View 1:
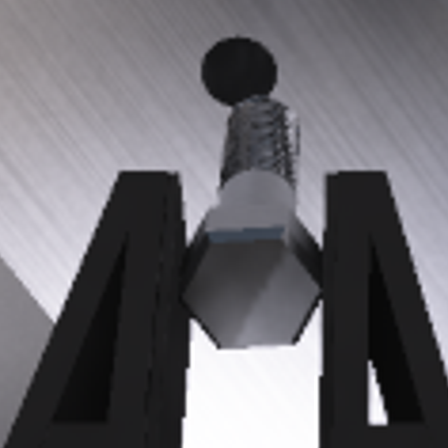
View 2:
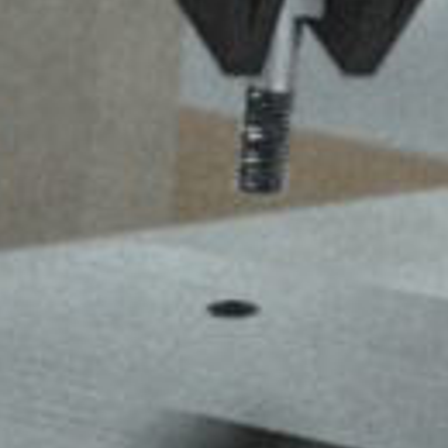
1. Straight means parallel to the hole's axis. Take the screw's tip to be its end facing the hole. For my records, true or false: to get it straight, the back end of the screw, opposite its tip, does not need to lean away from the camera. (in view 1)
True

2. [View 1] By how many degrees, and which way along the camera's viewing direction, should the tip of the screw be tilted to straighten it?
3° away from the camera

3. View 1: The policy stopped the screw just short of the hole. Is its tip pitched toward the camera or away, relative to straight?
Its tip is pitched toward the camera.

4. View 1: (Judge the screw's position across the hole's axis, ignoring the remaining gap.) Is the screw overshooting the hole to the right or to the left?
right

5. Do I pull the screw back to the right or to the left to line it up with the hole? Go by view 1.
left

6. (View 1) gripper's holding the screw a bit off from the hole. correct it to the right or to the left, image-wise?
to the left

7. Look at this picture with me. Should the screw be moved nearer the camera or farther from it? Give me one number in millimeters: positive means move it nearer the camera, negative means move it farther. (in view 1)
-1.2 mm

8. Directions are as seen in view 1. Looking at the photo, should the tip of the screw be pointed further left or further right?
It should be pointed further right.
